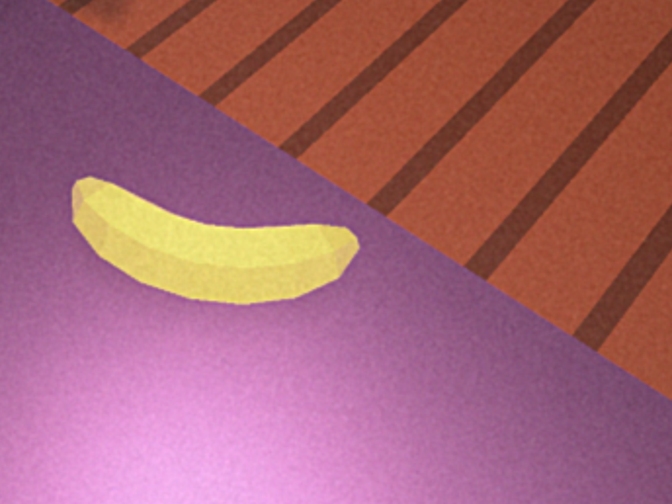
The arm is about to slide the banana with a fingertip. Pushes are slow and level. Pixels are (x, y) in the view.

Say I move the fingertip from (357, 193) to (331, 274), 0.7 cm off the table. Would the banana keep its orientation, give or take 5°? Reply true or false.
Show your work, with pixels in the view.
In the view, it goes mostly down.
The center of mass is at (202, 247). Projected to the push's height, it's at (202, 255).
The push's line passes right of the center of mass.
Pushing down, right of the center of mass, turns it clockwise.
Answer: false
